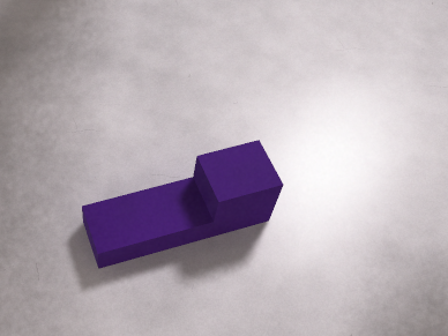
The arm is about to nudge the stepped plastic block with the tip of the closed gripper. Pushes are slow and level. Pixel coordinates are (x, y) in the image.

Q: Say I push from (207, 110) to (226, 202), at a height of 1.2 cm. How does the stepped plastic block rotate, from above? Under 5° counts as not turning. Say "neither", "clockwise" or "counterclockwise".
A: clockwise
